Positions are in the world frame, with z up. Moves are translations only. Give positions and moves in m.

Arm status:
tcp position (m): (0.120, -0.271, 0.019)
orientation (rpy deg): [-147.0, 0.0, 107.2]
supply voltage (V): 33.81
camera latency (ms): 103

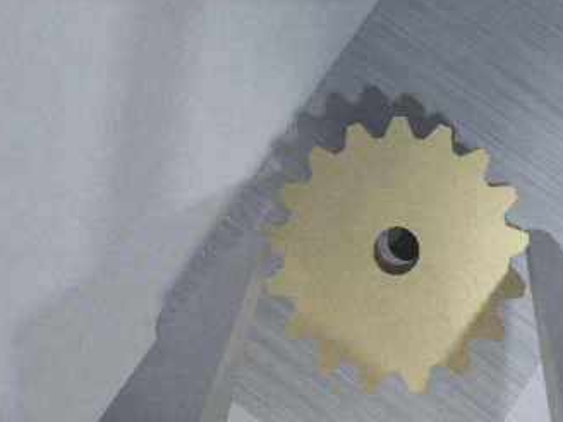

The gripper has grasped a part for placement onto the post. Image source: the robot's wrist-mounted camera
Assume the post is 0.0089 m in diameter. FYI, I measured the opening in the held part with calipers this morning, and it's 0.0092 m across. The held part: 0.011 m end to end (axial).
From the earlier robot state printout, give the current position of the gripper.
(0.120, -0.271, 0.019)
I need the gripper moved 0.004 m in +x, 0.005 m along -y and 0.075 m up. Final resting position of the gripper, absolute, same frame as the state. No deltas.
(0.124, -0.276, 0.094)
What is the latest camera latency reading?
103 ms
